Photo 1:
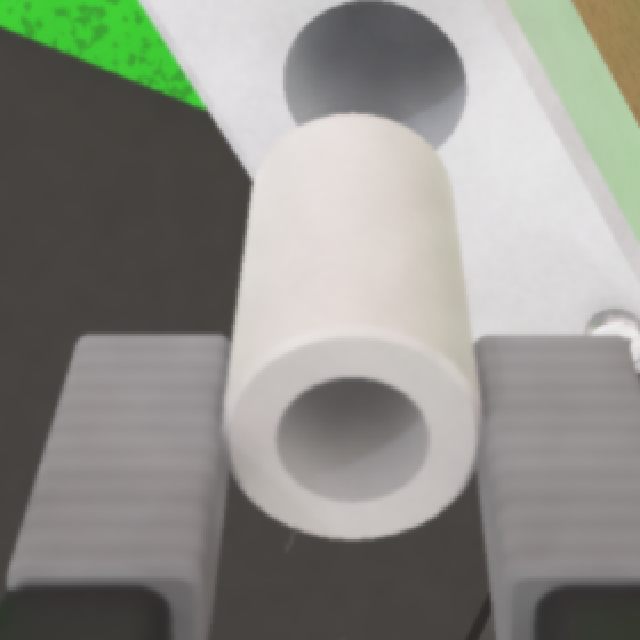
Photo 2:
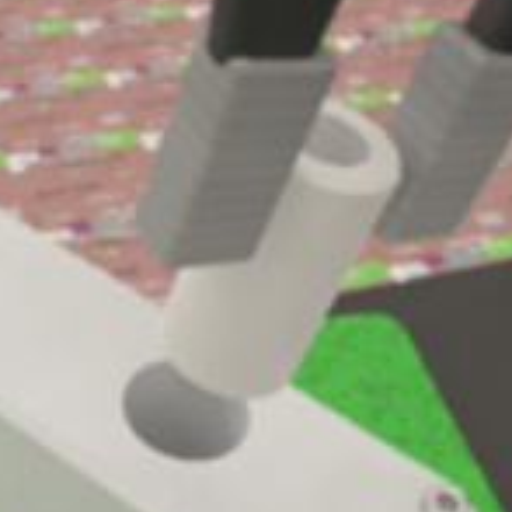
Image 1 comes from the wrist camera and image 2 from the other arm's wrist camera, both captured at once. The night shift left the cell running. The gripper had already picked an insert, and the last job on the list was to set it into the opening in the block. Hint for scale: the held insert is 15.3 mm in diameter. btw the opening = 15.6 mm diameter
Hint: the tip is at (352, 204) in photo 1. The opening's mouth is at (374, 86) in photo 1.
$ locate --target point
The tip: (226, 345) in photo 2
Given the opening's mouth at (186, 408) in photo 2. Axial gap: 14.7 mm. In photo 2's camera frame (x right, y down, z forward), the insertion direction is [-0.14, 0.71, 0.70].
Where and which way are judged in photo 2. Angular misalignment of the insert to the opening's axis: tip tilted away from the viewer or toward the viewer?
Toward
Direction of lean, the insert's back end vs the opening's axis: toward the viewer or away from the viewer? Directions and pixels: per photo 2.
Away
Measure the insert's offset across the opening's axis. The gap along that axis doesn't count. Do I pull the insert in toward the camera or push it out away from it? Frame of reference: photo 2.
Push it out away from the camera, 2 mm.
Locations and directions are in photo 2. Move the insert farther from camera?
Yes
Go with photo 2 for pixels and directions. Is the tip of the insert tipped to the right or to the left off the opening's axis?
Left
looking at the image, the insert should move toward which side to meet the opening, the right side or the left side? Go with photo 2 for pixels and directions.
the left side
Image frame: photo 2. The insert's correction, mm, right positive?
-2 mm
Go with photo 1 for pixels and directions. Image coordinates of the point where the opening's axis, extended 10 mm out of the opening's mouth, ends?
(358, 139)
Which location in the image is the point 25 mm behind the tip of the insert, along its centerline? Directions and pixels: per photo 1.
(352, 410)
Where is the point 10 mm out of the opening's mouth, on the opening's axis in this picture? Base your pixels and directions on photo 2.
(202, 352)
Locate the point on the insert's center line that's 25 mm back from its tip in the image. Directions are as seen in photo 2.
(313, 161)
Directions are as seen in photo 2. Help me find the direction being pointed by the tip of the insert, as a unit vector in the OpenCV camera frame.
[-0.26, 0.73, 0.64]
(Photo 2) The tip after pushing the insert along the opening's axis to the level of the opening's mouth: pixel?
(200, 428)
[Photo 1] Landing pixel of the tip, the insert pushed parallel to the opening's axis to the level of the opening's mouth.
(376, 120)
